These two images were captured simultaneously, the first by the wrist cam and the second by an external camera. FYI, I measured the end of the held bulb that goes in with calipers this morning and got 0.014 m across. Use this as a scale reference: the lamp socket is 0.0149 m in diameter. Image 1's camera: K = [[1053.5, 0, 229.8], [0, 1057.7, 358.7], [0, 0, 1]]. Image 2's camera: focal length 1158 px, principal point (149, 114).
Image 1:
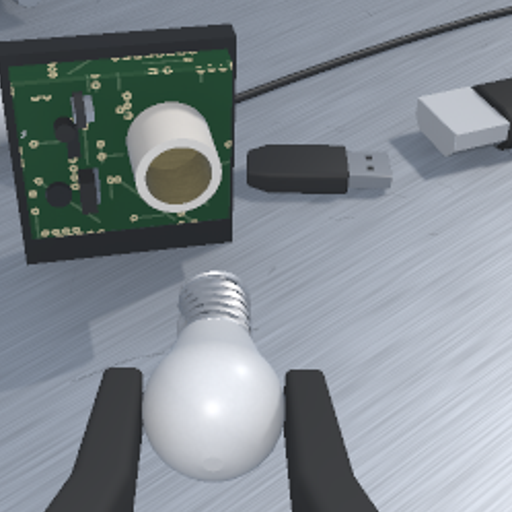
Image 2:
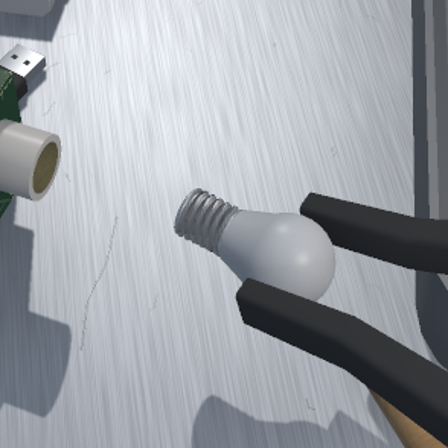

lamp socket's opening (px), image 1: (178, 176)
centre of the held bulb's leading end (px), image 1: (214, 296)
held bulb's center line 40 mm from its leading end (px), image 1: (213, 456)
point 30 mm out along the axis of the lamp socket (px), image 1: (203, 261)
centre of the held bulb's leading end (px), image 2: (187, 210)
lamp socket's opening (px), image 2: (45, 167)
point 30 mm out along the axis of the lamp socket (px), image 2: (146, 199)
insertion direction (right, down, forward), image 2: [-0.92, -0.27, 0.29]
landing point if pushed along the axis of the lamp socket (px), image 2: (45, 165)
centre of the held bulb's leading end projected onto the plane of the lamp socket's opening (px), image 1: (179, 173)

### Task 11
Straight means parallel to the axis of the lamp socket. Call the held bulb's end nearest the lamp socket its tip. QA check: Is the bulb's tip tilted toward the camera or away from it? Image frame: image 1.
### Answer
The tip is tilted 3° away from the camera.

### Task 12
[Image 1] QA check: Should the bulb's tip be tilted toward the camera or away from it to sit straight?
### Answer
The tip should be tilted 3° toward the camera.

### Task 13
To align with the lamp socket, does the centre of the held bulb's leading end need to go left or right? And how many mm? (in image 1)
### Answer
0 mm

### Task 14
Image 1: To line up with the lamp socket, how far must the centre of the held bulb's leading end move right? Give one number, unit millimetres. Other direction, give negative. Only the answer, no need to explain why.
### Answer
0

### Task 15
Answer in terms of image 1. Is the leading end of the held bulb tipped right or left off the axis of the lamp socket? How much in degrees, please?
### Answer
right, 11 degrees

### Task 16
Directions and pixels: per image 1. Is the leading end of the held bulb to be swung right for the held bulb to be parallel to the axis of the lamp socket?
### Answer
no

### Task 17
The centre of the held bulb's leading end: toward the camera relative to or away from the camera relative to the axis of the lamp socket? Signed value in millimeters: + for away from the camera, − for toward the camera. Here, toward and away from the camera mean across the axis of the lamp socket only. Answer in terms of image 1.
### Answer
-1

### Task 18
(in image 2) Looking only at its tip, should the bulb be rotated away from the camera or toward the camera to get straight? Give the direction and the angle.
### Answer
Toward the camera, 6°
